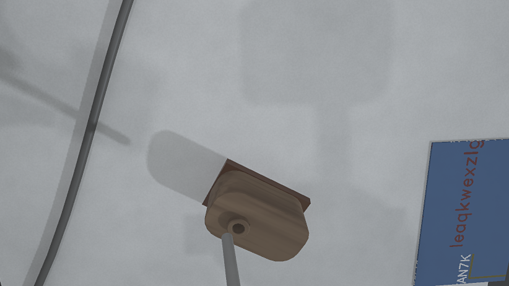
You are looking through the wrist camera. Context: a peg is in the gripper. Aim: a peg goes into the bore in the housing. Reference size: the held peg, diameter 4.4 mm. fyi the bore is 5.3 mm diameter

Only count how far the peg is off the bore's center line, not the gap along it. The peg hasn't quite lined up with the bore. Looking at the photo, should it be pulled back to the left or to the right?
It should be pulled back to the right.
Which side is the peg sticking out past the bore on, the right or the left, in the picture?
left
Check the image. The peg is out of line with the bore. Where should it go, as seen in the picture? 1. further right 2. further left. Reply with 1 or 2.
1
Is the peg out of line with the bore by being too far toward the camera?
Yes
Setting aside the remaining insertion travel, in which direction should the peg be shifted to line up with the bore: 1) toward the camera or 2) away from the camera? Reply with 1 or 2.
2
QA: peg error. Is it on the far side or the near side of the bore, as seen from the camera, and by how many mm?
Near side, 3.0 mm
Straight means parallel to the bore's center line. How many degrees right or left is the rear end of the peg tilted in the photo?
10.0° right.
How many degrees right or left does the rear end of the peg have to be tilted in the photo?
10.0° left.
